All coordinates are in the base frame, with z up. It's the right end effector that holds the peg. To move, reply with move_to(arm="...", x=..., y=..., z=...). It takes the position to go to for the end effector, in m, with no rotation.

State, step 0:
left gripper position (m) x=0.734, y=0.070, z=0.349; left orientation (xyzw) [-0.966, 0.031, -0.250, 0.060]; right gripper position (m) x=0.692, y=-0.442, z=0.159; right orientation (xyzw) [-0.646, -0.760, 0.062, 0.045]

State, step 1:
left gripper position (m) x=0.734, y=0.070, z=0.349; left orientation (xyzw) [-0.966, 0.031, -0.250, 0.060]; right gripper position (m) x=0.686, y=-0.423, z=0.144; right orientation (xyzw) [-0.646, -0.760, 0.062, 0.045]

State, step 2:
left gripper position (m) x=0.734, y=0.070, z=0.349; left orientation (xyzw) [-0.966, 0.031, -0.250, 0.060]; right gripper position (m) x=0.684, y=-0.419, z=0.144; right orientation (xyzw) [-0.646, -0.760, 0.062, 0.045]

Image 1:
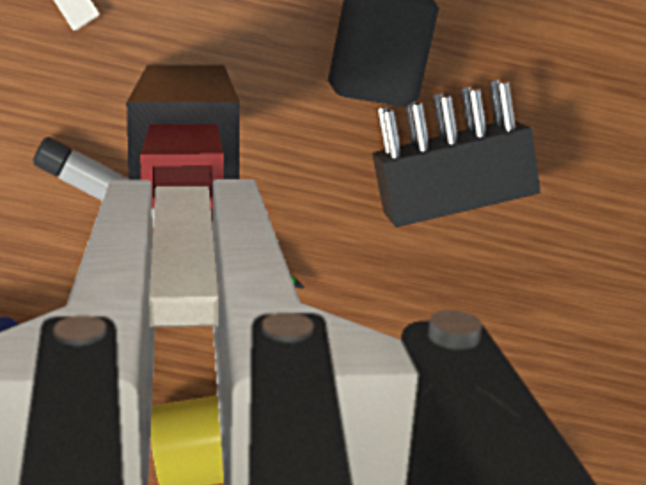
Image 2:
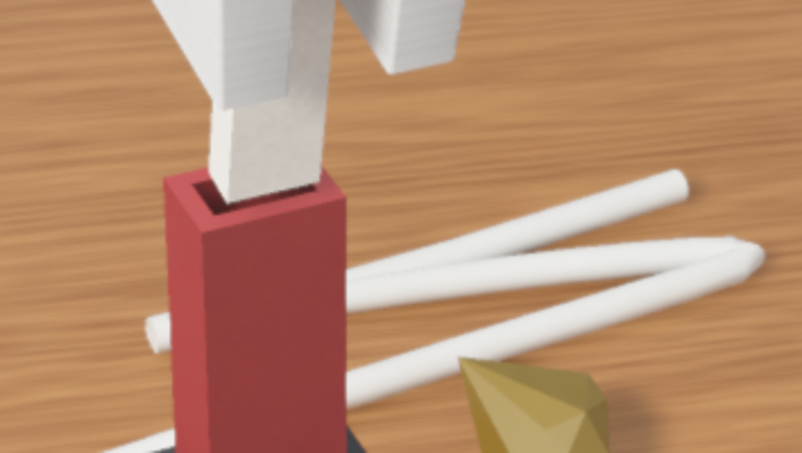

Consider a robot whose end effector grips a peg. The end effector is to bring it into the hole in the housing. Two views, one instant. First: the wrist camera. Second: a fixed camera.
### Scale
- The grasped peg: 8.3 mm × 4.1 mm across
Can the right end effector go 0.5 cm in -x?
move_to(arm="right", x=0.679, y=-0.419, z=0.144)

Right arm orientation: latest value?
[-0.646, -0.760, 0.062, 0.045]
